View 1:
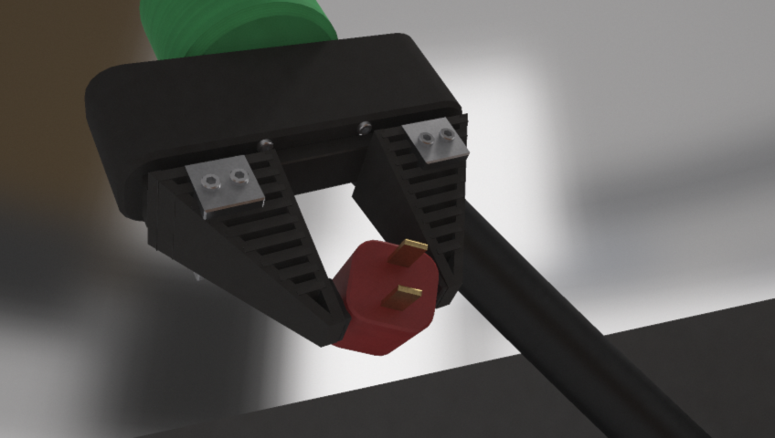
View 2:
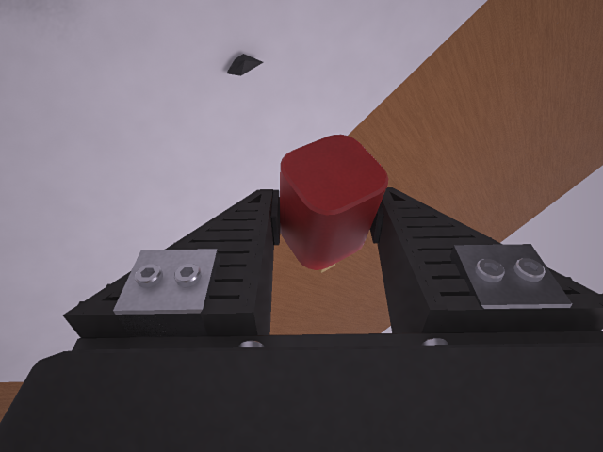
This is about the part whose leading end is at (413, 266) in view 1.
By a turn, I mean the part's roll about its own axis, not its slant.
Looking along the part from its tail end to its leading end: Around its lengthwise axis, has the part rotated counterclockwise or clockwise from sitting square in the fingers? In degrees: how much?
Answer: counterclockwise, 31°
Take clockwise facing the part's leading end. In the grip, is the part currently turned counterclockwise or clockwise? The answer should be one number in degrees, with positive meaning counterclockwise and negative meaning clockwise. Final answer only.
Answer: -31
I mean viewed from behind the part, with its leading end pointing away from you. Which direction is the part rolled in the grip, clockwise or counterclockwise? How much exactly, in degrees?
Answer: counterclockwise, 31°
